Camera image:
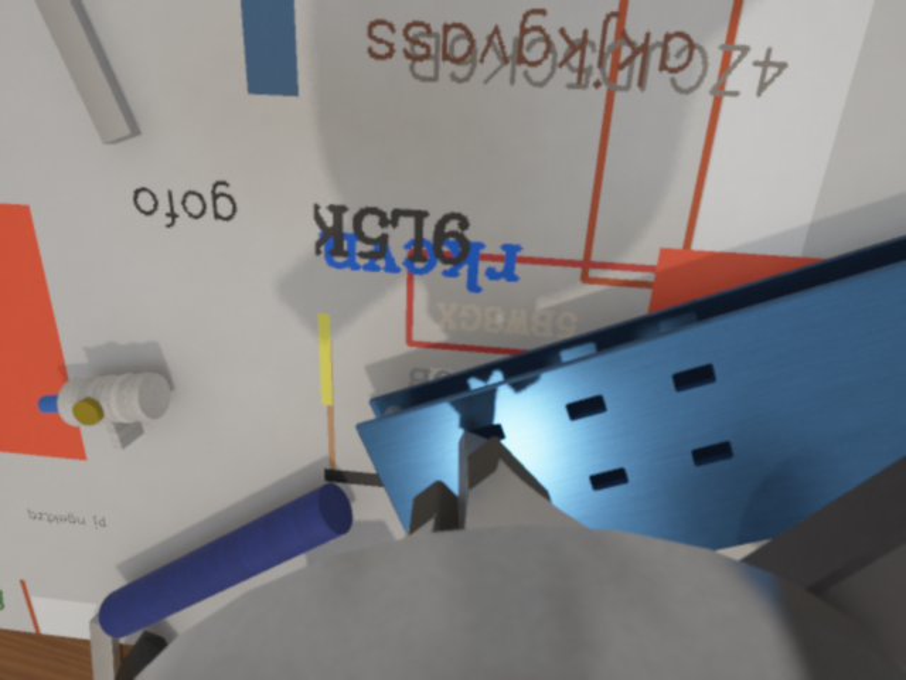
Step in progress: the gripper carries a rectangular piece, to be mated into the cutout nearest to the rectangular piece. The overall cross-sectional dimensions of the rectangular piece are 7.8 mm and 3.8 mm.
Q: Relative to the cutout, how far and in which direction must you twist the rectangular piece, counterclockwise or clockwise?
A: Twist it 43° counterclockwise.
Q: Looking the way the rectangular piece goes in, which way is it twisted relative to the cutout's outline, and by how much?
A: Clockwise, 43°
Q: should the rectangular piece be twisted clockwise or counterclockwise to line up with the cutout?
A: counterclockwise
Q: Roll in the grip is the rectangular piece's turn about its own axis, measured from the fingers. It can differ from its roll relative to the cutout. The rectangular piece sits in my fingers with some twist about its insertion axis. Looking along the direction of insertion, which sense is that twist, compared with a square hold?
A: Counterclockwise
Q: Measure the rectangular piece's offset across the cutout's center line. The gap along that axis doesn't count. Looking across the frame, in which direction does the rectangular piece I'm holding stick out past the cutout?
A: To the left.
